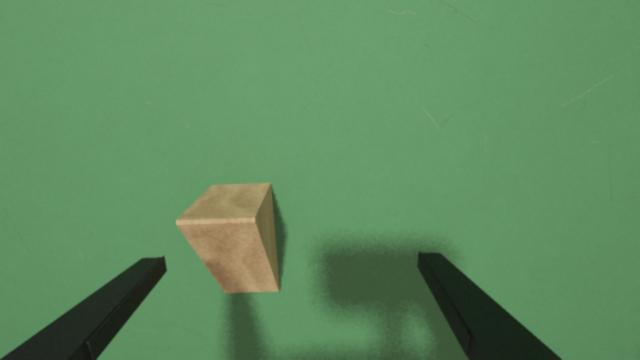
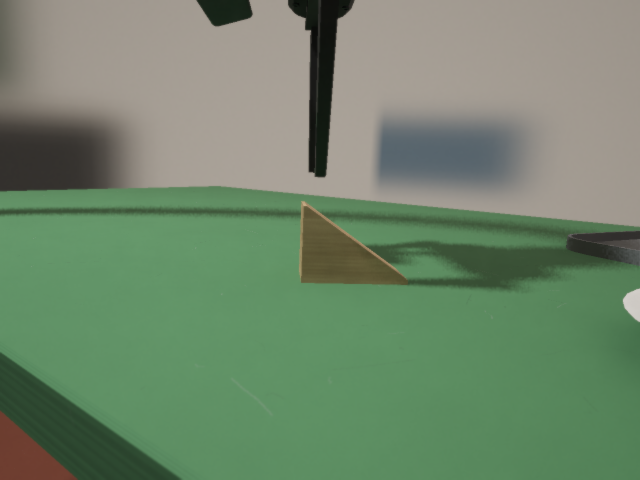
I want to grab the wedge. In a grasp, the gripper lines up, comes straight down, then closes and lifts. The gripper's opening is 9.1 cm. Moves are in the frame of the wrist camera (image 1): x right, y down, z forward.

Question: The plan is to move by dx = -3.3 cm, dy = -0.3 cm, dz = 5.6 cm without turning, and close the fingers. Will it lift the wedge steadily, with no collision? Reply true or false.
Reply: true

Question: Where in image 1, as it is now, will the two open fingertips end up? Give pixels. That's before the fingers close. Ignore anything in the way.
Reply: (154, 229) and (324, 227)

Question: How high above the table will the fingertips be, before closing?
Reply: 1.0 cm
